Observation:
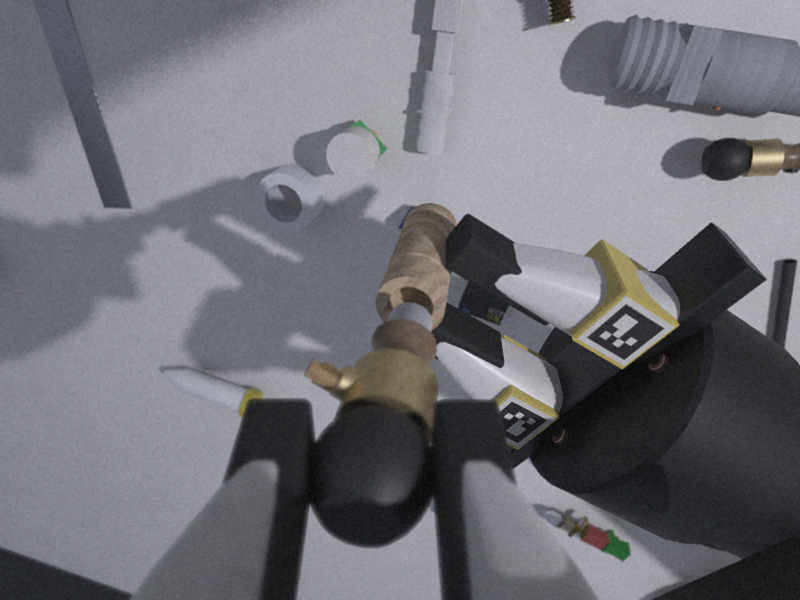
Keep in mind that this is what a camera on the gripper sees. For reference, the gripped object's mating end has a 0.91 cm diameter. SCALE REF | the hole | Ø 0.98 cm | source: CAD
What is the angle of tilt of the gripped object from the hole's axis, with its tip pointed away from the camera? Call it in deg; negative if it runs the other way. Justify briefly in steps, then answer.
If it were straight, the gripped object would be seen about 36° from end-on
It's seen about 36° from end-on
Its tail end leans 36 - 36 = 0°
Final answer: 0
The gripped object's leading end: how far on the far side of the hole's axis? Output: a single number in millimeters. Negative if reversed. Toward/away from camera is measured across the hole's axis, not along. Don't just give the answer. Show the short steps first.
Tip at (410, 319), hole at (409, 306)
Gap along the axis ≈ 7.4 mm
Pushed straight in, it lands at (415, 300)
Its miss has a component of 7.5 px towards the camera
Scale that way ≈ 3.78 px/mm
Offset = 7.5 / 3.78 = 2.0 mm
Final answer: -2.0
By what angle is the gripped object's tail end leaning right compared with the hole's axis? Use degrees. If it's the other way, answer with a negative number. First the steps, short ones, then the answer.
Tip at (410, 319)
30 mm back along its center line: (383, 426)
If it were straight, that would be at (383, 426)
The difference has a component of 0.0 px right
At about 6.29 px/mm, that's 0.0 / 6.29 = 0.0 mm
Its tail end leans asin(0.0 / 30) = 0° that way
Final answer: 0
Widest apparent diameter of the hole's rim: 44 px
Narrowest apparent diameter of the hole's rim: 36 px
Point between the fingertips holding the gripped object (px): (373, 428)
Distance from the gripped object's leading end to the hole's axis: 2.2 mm
